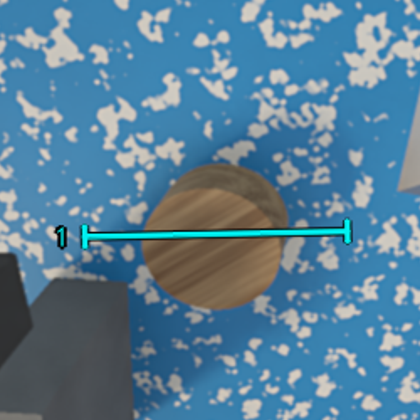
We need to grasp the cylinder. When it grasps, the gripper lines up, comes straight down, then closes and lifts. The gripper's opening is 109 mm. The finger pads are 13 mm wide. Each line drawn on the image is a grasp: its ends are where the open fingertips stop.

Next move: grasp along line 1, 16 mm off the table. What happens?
It's held firmly, and lifts cleanly.
